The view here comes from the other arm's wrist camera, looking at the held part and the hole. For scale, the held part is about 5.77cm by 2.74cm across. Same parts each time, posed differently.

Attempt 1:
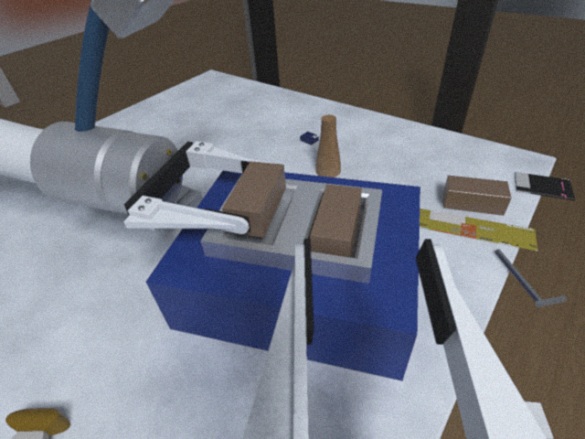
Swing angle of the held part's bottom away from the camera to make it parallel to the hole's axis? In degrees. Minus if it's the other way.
0
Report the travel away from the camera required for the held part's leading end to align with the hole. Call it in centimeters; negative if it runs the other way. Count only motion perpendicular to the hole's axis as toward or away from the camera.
-0.11
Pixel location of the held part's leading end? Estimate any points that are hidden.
(258, 209)
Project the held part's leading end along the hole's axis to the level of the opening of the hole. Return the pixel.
(258, 209)
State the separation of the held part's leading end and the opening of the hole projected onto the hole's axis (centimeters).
0.03

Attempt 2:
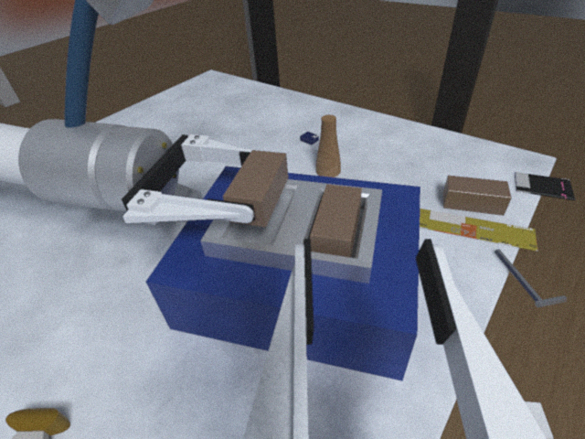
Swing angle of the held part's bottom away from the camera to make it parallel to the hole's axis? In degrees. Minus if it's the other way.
0
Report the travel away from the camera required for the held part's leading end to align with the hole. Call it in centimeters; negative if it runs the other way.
0.00
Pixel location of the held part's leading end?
(260, 199)
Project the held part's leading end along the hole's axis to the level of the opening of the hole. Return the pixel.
(262, 210)
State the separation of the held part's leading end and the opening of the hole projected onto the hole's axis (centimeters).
1.08

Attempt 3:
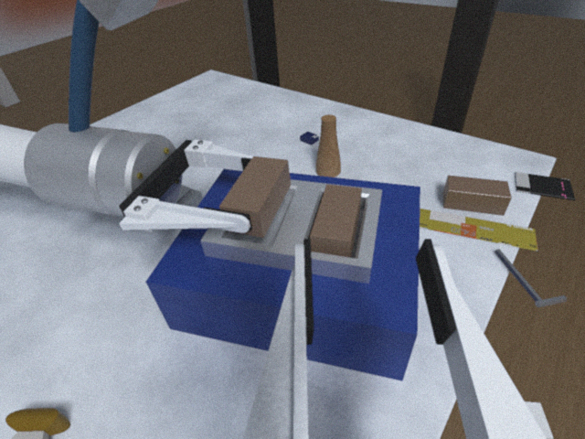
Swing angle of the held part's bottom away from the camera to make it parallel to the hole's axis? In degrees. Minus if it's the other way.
-1
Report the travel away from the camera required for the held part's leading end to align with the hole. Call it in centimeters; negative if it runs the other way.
0.93
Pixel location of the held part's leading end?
(260, 207)
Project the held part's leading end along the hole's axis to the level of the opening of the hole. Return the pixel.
(262, 218)
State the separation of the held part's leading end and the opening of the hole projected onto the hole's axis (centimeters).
1.07

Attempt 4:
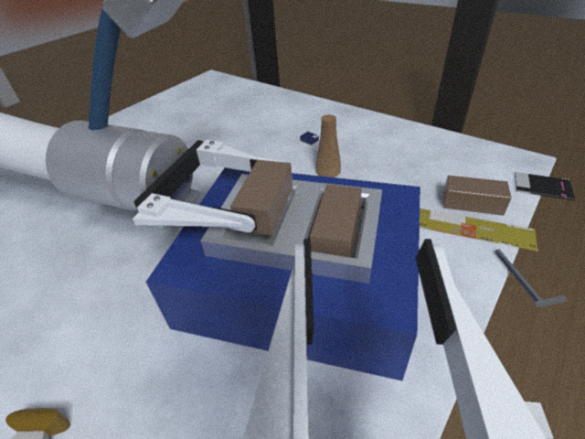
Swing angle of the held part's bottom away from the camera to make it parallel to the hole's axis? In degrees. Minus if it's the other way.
0
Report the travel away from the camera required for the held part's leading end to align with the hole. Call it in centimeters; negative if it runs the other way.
-0.14
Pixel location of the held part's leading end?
(266, 207)
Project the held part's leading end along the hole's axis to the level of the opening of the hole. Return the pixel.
(266, 208)
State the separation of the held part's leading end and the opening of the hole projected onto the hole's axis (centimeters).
0.07

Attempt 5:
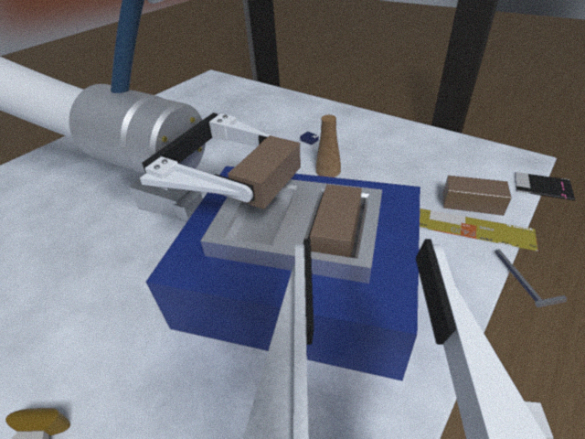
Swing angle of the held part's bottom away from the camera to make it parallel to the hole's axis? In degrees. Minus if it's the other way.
-1
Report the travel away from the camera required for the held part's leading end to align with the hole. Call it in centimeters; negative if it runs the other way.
-1.75
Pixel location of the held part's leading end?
(268, 182)
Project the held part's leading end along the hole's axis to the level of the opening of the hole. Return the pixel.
(269, 194)
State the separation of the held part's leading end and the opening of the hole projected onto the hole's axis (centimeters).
1.20
